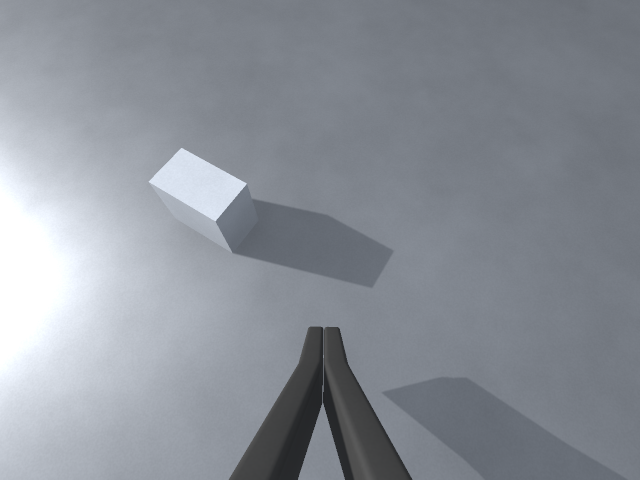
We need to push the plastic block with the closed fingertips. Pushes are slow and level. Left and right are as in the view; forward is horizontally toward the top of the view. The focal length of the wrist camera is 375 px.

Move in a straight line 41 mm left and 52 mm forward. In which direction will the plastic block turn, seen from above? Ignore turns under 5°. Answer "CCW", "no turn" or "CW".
no turn
